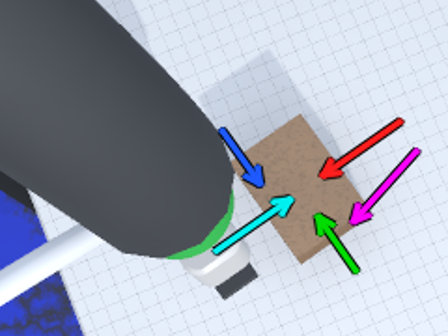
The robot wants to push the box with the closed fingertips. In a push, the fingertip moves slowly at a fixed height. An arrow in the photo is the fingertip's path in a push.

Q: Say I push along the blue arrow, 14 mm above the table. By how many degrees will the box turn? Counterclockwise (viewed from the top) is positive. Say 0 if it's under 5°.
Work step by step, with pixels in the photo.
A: The push goes from [222, 130] to [260, 183].
In the photo, it goes mostly down.
The center of mass is at [300, 189].
The push's line passes left of the center of mass.
Pushing down, left of the center of mass, turns it counterclockwise.
Answer: 14
